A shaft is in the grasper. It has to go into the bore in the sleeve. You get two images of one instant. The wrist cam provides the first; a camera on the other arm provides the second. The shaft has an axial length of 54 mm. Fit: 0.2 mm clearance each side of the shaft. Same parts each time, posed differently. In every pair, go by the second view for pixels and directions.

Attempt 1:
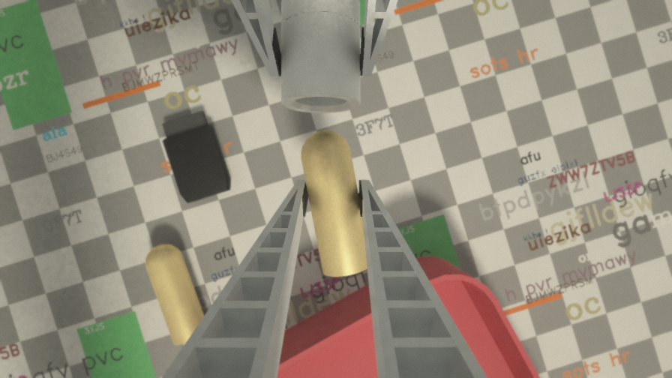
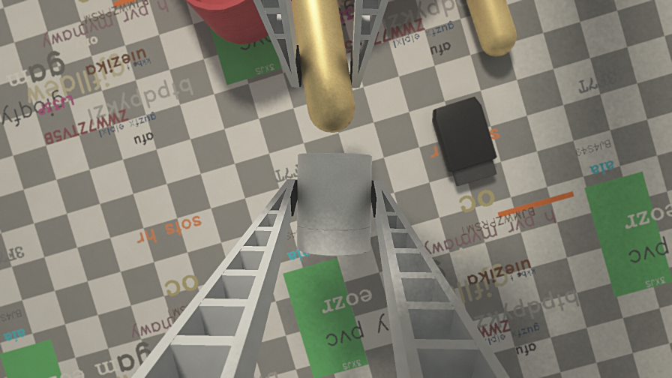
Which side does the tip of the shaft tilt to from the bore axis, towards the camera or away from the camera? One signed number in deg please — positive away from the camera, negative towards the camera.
-6
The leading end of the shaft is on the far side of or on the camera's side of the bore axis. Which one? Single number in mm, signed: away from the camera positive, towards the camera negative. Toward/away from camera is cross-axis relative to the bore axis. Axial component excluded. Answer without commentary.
2.2
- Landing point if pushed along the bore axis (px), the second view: (335, 155)

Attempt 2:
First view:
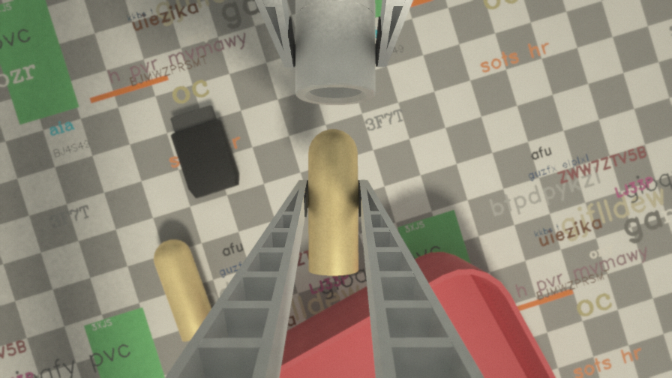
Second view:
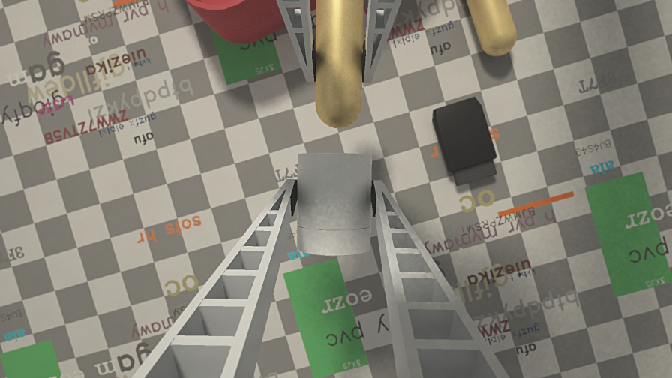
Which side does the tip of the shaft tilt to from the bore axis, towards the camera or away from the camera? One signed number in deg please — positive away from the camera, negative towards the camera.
0
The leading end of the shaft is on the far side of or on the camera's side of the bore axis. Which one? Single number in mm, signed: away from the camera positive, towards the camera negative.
6.1
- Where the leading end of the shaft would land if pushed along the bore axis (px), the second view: (338, 155)

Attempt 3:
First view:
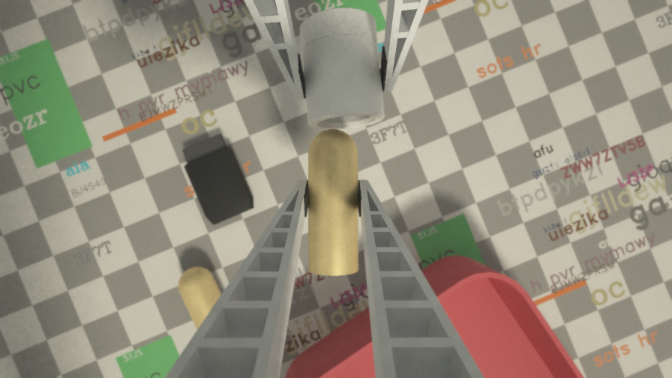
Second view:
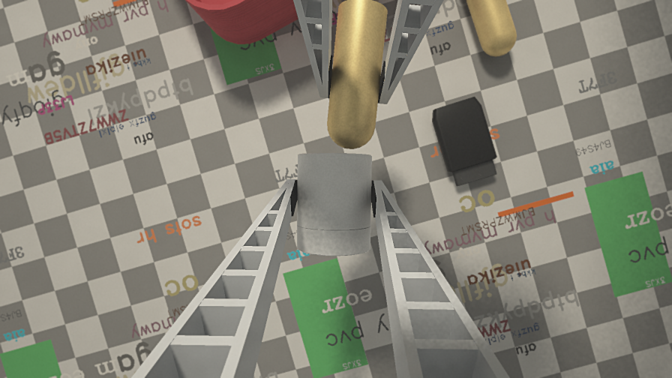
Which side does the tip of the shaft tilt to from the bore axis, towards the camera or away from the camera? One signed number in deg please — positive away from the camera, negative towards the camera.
0
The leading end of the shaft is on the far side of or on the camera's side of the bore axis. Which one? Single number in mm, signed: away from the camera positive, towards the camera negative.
-0.4
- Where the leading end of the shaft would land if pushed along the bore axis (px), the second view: (348, 155)
